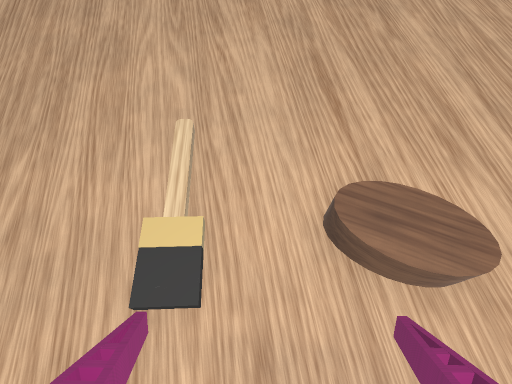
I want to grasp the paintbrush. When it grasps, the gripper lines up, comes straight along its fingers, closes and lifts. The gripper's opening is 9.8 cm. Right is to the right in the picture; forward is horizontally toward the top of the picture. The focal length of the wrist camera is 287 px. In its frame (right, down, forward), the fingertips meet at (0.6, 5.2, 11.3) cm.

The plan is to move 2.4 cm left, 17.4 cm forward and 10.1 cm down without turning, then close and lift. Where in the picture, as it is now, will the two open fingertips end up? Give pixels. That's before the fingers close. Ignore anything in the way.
(186, 141) and (284, 144)

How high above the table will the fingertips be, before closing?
1.0 cm

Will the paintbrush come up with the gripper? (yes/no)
no
